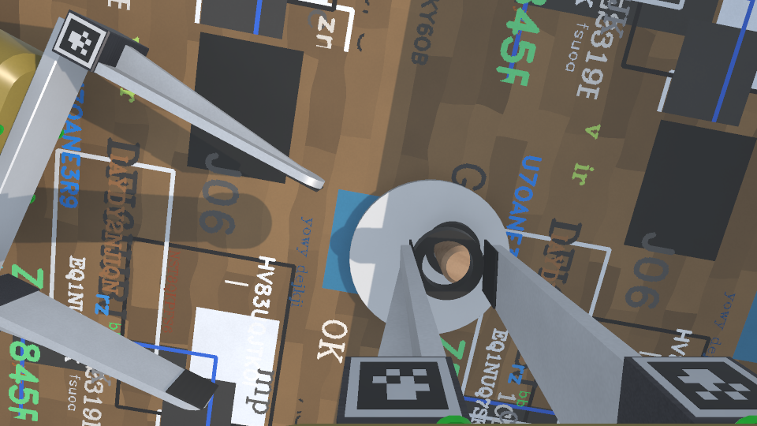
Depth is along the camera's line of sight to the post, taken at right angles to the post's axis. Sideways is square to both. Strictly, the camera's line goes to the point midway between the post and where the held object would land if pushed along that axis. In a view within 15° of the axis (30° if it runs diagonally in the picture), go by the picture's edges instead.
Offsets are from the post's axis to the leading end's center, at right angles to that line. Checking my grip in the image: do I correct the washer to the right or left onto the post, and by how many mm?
Right, 5.0 mm
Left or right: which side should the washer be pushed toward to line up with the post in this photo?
right
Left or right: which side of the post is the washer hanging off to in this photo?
left
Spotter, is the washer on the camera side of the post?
Yes
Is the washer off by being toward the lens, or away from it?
Toward the lens, 14.2 mm.
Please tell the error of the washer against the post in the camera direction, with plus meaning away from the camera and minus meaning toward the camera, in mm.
-14.2 mm
